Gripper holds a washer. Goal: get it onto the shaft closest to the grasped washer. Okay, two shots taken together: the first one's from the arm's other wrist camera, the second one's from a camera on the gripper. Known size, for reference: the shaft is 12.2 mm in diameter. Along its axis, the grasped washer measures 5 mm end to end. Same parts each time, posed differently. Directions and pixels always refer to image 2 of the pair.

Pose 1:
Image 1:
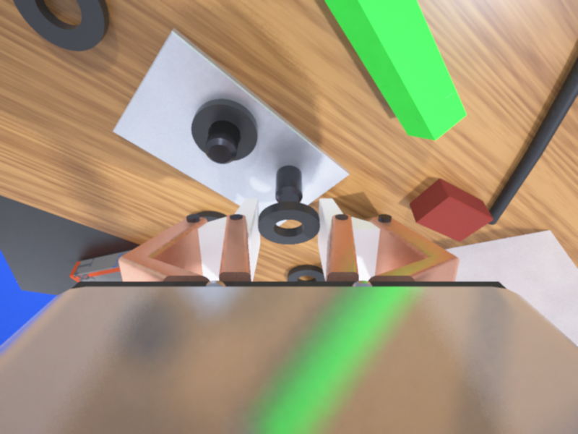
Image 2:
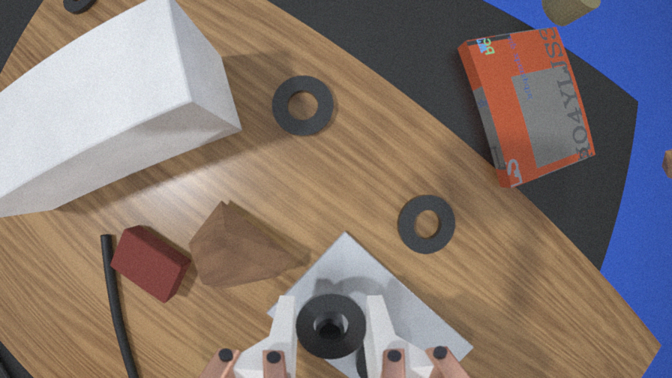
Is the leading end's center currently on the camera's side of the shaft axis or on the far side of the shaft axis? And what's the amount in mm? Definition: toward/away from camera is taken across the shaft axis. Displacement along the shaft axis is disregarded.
Camera's side, 7 mm
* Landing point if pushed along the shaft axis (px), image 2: (330, 318)
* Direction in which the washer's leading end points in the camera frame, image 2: [-0.03, 0.08, 1.00]

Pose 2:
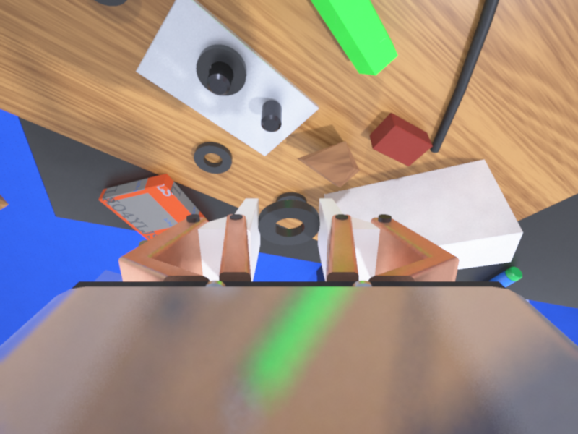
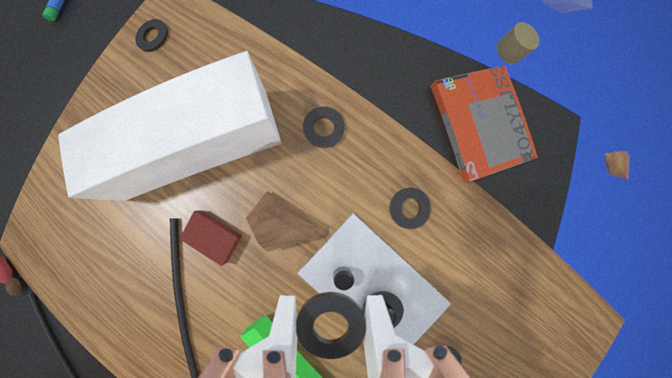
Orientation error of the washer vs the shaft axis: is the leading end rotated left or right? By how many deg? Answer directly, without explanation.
Right, 2°
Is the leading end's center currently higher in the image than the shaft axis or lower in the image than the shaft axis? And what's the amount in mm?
Lower, 2 mm
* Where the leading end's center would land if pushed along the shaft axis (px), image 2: (326, 285)
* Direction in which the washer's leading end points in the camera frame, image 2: [0.00, 0.03, 1.00]

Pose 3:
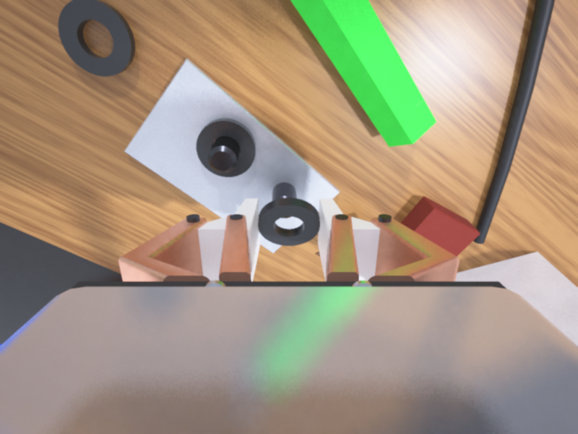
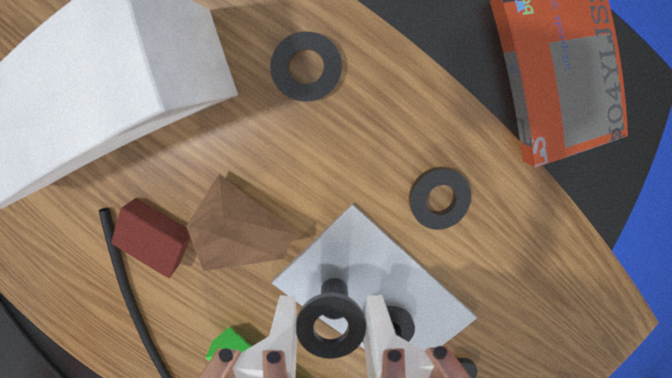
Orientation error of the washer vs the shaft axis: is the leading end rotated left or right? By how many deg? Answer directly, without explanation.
Left, 2°
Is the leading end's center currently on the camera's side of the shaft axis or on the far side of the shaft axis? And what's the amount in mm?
0 mm
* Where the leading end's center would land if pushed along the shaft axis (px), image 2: (330, 310)
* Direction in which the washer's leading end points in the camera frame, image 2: [-0.04, -0.04, 1.00]
